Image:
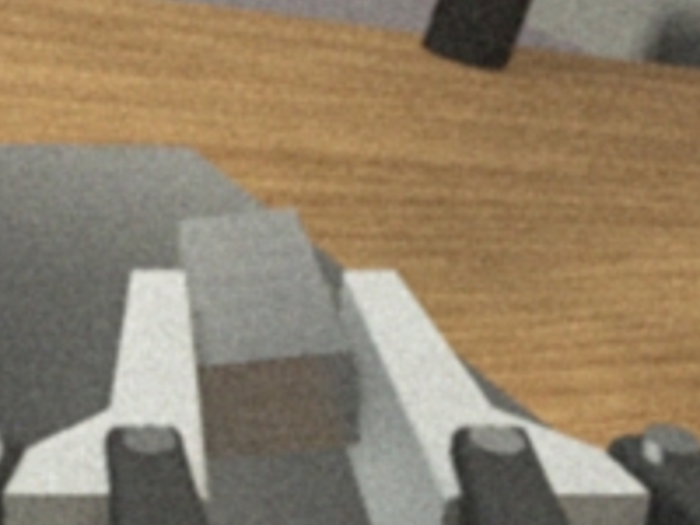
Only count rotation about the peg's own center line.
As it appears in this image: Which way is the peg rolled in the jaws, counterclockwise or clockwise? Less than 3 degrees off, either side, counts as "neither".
Counterclockwise
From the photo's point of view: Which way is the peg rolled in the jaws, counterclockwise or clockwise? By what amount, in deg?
6 degrees counterclockwise
